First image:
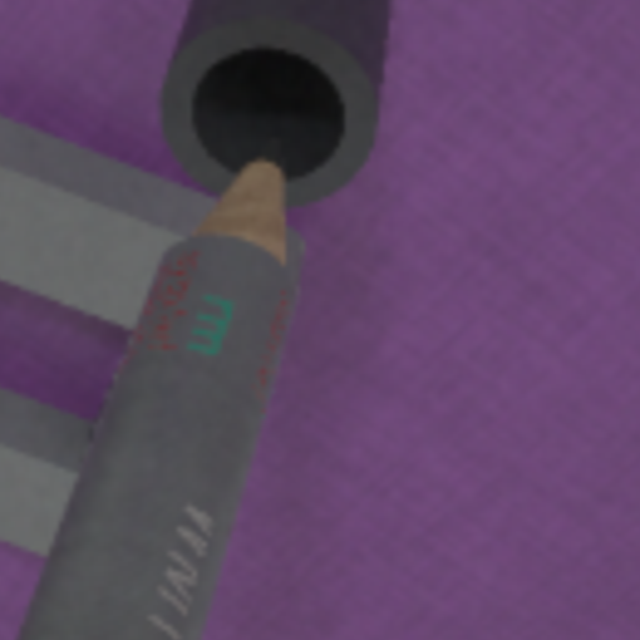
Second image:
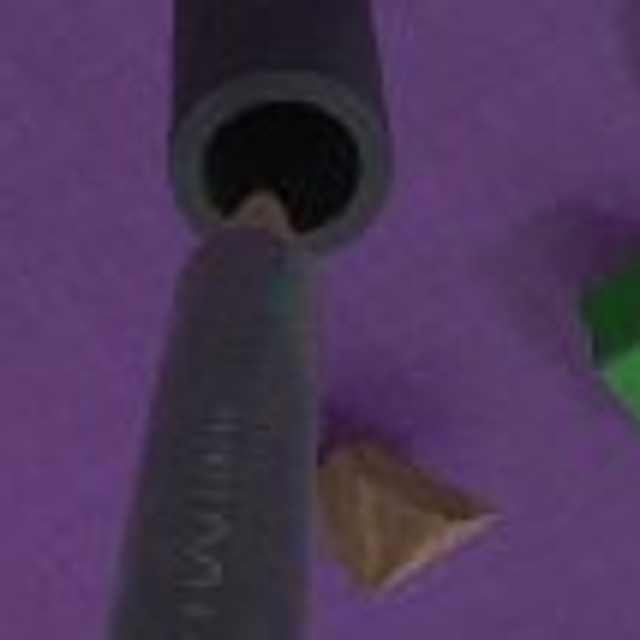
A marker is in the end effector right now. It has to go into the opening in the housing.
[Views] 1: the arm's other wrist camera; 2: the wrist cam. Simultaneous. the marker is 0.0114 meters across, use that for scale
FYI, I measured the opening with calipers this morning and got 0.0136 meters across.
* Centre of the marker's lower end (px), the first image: (274,143)
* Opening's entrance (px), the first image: (267,116)
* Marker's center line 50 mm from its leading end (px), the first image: (122,603)
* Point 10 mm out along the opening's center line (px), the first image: (254,175)
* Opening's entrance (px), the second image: (281,169)
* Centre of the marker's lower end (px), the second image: (264,187)
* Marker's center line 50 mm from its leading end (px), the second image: (218,538)
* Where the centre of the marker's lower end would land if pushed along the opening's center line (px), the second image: (264,172)
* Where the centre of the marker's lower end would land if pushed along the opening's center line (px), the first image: (277,129)

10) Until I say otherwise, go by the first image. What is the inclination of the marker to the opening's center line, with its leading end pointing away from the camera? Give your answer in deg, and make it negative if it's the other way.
-8

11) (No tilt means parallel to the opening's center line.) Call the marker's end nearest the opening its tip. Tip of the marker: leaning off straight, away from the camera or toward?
Toward

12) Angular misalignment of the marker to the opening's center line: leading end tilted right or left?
Right

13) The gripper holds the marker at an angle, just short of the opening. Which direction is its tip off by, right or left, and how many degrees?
Right, 4 degrees

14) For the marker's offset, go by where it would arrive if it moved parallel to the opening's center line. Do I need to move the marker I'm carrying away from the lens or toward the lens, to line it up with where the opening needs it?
I need to move it toward the lens.

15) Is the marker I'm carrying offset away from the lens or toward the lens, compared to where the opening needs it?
It's offset away from the lens.

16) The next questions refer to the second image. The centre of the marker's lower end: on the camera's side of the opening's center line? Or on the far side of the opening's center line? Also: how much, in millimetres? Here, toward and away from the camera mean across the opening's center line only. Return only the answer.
0 mm
